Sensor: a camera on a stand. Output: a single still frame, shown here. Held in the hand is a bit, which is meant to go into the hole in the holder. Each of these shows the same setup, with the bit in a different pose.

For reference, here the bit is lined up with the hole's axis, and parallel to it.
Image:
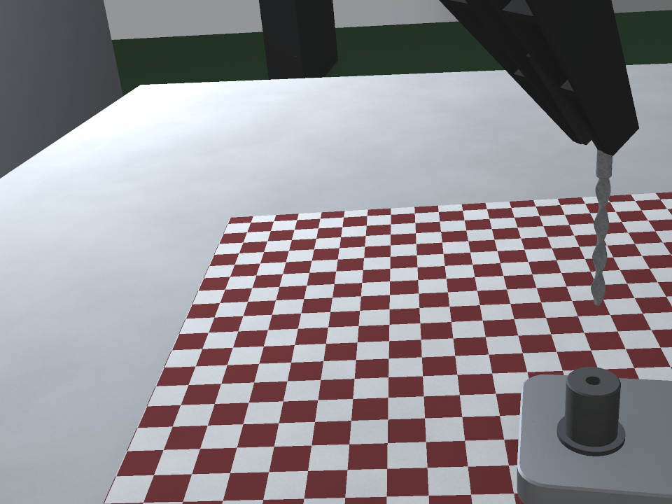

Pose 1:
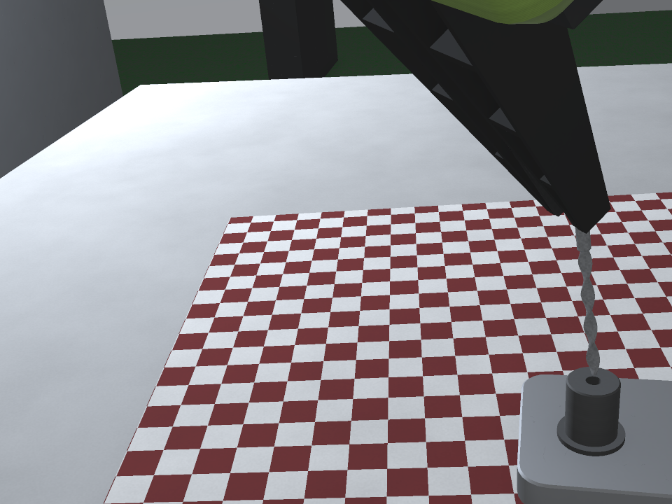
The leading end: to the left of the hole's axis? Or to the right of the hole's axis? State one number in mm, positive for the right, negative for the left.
0.1
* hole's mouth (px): [593, 380]
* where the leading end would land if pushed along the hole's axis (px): [593, 378]

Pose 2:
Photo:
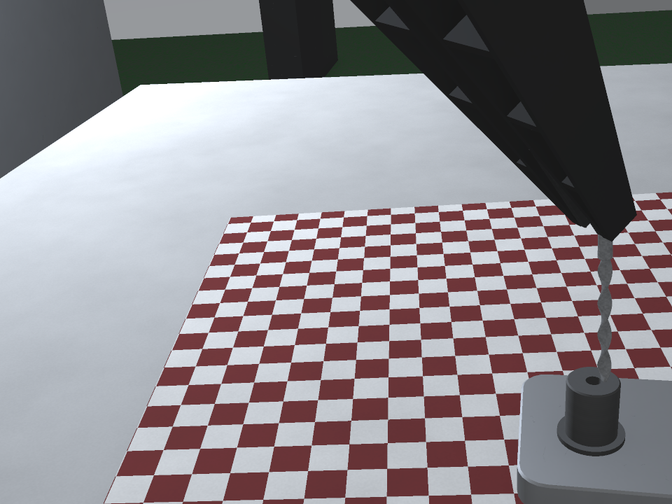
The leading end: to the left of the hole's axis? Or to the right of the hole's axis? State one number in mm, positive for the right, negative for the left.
2.7
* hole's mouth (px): [593, 380]
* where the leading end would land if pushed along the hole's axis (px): [603, 387]
